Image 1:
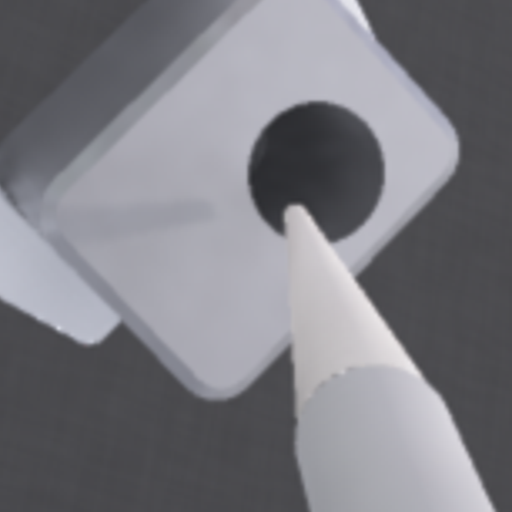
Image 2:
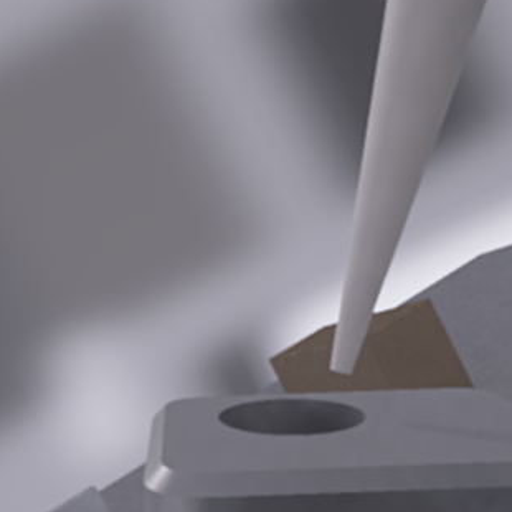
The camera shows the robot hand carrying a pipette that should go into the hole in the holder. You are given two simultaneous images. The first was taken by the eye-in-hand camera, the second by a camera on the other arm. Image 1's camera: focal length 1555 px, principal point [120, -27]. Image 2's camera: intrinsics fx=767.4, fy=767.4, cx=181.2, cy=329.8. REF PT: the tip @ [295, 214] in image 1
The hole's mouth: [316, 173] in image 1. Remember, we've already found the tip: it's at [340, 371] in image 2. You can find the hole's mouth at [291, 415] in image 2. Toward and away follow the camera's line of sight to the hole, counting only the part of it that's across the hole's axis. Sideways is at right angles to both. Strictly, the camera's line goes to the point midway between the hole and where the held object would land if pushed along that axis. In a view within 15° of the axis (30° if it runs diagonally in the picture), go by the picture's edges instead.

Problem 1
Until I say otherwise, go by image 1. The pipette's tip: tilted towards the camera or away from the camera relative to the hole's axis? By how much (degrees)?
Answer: Away, 4°

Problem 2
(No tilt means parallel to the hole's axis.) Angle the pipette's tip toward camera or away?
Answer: toward

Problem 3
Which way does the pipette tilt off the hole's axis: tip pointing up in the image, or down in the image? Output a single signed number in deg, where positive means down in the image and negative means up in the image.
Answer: -15

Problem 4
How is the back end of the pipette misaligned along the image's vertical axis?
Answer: Tilted down

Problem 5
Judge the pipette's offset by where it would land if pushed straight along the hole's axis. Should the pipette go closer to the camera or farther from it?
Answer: Farther

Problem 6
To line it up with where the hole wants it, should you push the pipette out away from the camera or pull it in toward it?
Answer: Push out
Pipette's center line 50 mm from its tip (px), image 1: [383, 466]
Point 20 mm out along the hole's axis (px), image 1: [383, 198]
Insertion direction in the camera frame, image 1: [-0.18, 0.01, 0.98]
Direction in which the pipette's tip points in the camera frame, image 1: [-0.01, -0.19, 0.98]
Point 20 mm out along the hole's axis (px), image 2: [287, 217]
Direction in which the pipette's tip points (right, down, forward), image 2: [-0.23, 0.97, 0.10]
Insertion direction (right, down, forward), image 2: [0.04, 0.99, 0.14]
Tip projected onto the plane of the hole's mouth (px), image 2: [341, 413]
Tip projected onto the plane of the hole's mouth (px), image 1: [283, 209]
